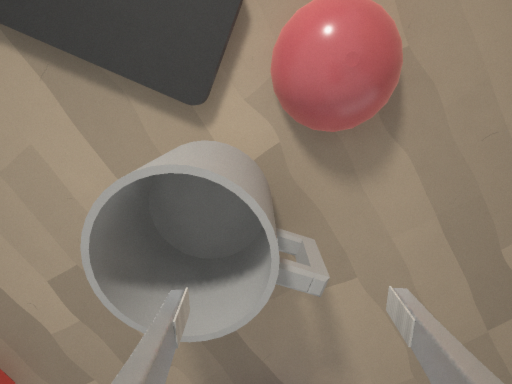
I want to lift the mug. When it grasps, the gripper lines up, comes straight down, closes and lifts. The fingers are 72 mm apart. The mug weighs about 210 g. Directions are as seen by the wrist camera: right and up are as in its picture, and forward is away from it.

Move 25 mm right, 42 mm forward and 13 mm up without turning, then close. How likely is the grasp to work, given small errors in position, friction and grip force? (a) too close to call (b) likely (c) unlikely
a

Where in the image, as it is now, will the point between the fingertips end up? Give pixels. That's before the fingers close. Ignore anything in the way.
(327, 244)
